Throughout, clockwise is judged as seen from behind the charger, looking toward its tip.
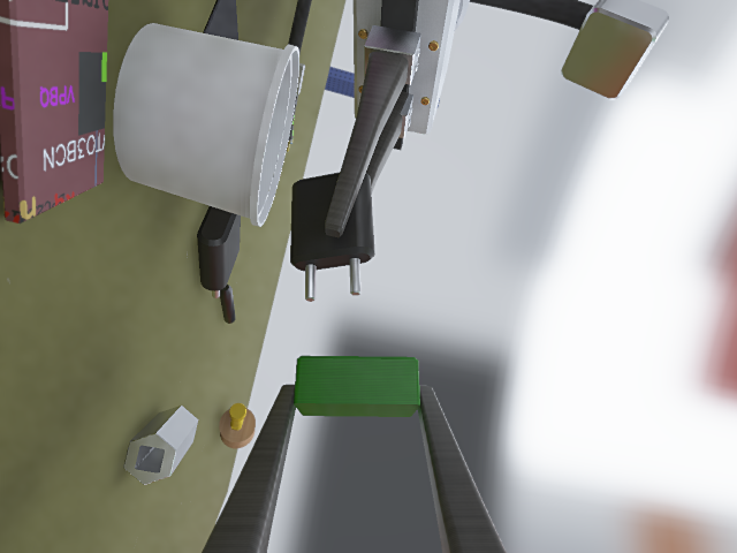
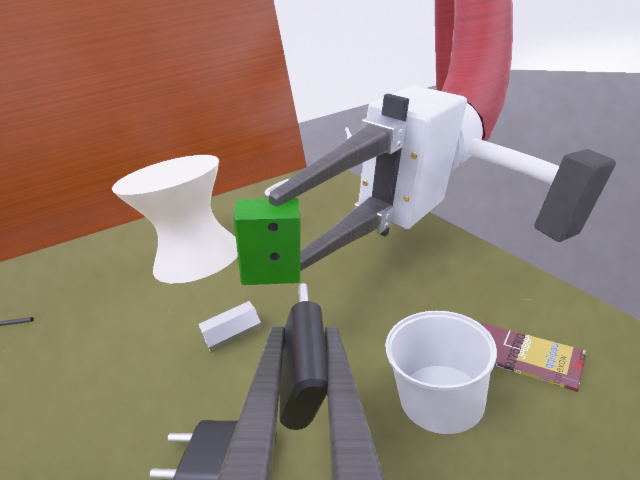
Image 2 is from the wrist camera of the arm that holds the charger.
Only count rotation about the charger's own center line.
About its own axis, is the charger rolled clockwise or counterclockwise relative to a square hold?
Clockwise
